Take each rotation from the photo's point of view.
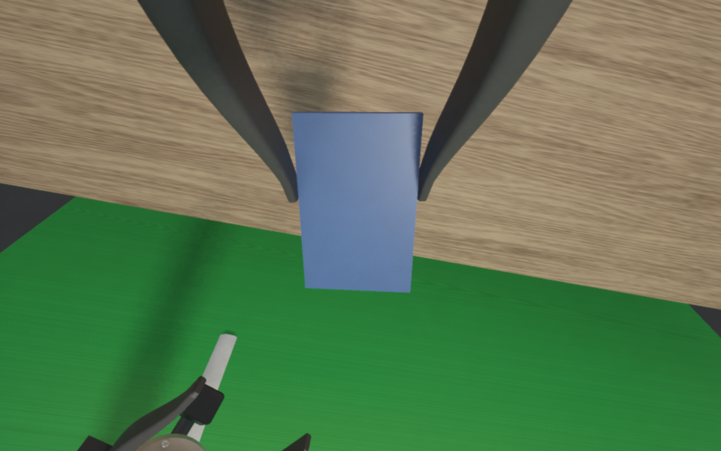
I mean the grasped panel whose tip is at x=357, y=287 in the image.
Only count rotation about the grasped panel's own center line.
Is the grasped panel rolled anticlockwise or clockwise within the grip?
Clockwise
